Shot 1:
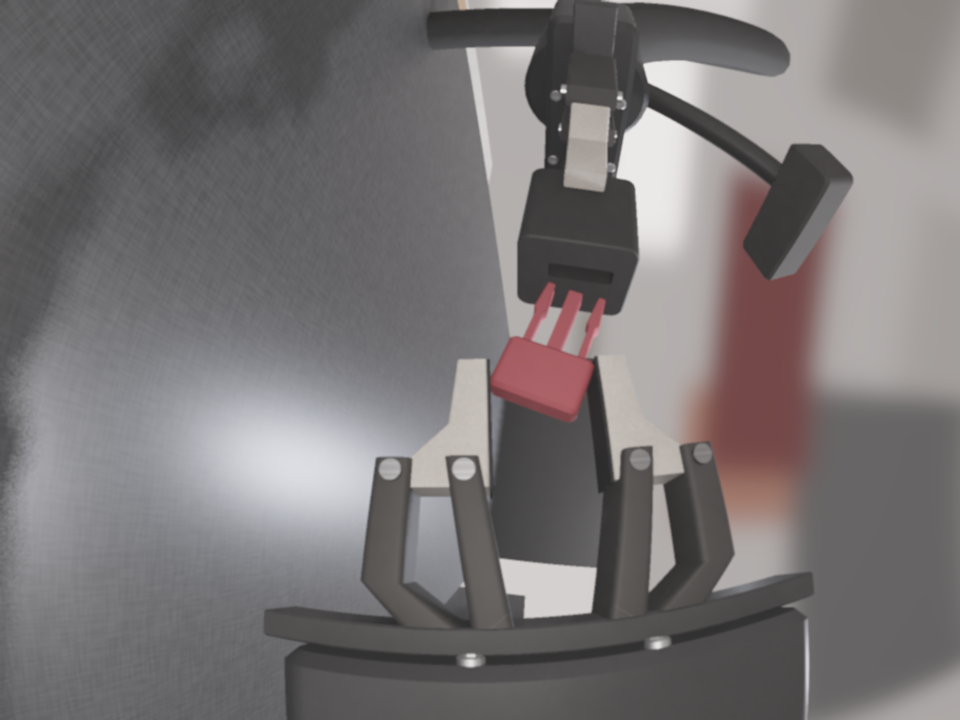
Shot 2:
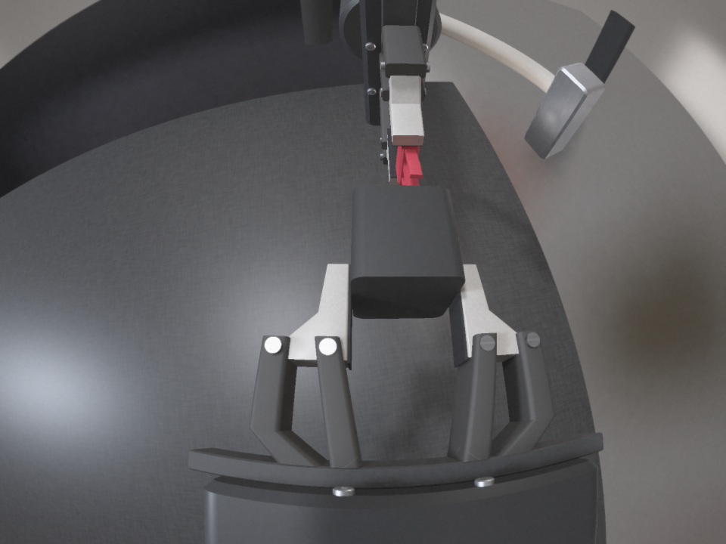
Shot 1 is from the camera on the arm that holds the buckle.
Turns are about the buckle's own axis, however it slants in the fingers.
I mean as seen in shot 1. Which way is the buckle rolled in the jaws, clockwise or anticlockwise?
Anticlockwise

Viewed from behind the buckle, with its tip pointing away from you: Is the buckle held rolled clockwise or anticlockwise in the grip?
Anticlockwise

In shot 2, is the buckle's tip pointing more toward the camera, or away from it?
Toward

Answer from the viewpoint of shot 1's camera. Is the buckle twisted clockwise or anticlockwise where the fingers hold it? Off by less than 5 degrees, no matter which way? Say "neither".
neither
